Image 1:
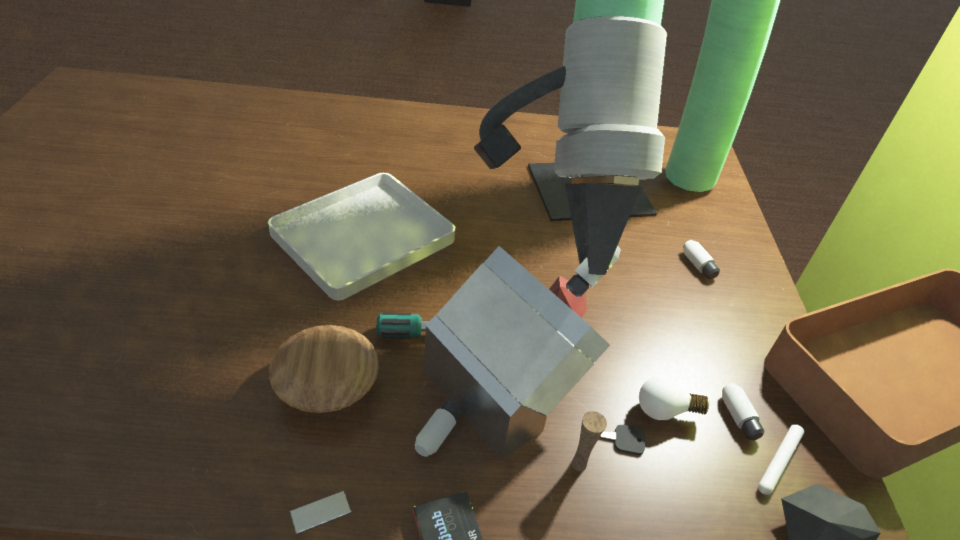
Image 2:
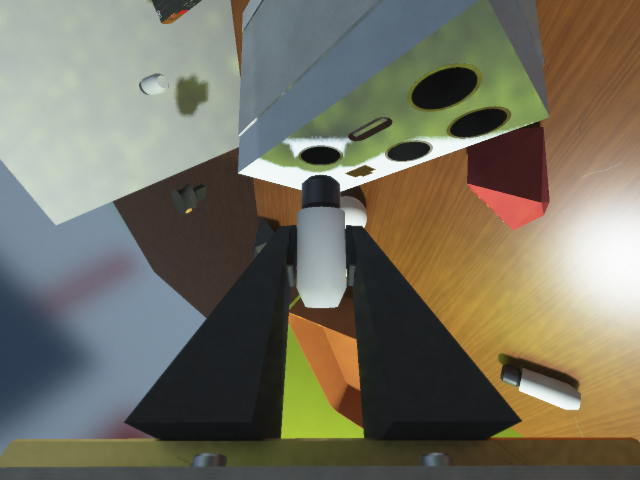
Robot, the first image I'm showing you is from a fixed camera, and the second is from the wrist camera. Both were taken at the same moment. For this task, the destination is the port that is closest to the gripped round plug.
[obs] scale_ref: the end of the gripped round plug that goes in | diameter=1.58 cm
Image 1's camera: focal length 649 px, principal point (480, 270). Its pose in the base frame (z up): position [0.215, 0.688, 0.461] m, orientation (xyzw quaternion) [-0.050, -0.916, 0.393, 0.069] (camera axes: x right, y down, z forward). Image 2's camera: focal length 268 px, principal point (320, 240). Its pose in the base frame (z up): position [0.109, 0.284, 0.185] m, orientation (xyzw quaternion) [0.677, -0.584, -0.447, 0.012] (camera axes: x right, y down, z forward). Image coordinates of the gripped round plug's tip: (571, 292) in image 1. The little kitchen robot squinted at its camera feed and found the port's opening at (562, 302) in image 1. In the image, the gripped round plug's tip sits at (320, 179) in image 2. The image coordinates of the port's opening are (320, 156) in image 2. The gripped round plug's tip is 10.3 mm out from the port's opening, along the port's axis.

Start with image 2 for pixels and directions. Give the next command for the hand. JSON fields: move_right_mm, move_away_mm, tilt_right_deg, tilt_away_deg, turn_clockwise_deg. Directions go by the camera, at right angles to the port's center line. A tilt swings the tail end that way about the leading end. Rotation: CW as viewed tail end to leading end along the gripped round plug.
{"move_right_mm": 0.0, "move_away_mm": 0.0, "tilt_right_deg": 0, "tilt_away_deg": 0, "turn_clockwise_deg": 0}
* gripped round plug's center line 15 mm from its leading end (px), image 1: (584, 278)
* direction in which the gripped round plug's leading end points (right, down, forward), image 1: [-0.67, 0.74, 0.03]
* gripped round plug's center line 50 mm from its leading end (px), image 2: (321, 305)
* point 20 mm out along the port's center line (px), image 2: (320, 202)
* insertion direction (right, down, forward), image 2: [-0.01, -0.99, 0.15]
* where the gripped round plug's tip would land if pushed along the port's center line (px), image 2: (320, 156)
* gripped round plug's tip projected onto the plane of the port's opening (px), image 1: (562, 302)
